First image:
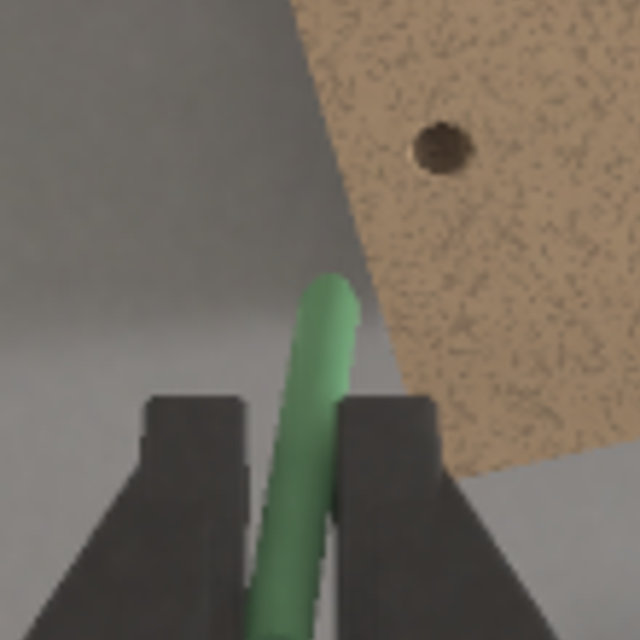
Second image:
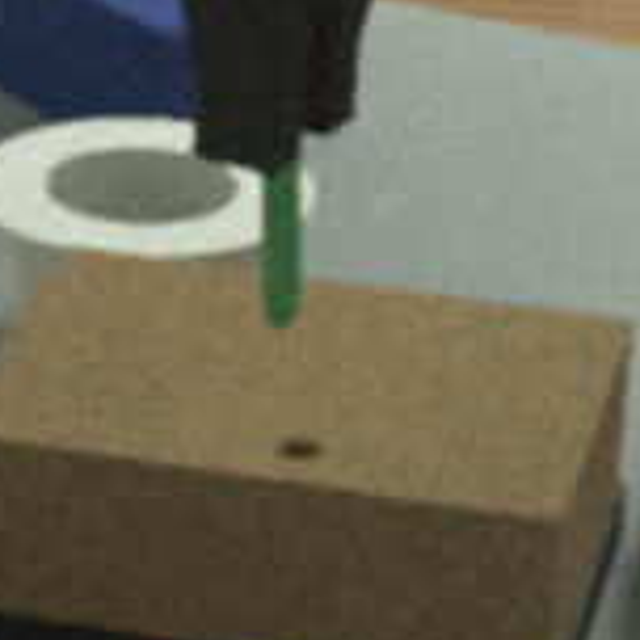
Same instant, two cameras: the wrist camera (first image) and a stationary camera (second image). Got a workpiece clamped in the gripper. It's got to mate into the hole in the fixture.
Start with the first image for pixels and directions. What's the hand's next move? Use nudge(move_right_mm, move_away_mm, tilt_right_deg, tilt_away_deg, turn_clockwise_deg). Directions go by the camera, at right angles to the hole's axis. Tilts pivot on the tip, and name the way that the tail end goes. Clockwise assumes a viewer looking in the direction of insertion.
nudge(9.3, -0.6, 5, 0, 0)
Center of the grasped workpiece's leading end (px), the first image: x=331, y=289
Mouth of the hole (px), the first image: x=441, y=151
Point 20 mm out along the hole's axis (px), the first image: x=454, y=274
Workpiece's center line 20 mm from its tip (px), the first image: x=308, y=436
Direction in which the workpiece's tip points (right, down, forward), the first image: [0.09, -0.48, 0.87]
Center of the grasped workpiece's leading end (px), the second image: x=280, y=321
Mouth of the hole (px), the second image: x=299, y=448
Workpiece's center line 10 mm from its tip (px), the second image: x=280, y=242
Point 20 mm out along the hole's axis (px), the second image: x=308, y=290
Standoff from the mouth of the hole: 20 mm
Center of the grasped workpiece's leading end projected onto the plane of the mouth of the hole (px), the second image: x=272, y=482
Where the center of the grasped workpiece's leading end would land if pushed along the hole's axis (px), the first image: x=328, y=165
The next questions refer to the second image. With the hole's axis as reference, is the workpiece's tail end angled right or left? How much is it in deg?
2° left
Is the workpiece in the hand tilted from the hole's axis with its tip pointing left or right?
Right
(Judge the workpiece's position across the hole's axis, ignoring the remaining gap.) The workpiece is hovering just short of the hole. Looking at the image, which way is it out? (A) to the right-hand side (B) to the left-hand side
B
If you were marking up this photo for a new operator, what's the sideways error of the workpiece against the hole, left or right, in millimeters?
Left, 3 mm
